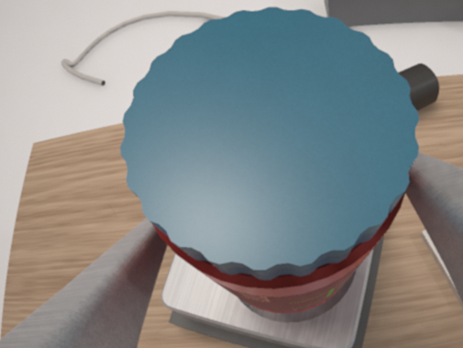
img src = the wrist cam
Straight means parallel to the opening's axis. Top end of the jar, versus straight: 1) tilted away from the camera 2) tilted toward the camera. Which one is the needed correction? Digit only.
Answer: 1
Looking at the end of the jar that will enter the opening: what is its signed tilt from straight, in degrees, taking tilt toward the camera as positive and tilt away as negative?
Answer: -7°
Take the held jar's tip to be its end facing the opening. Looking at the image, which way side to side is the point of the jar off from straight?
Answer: Left
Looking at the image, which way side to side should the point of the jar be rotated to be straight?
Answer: Right
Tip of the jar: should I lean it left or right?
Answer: Right.
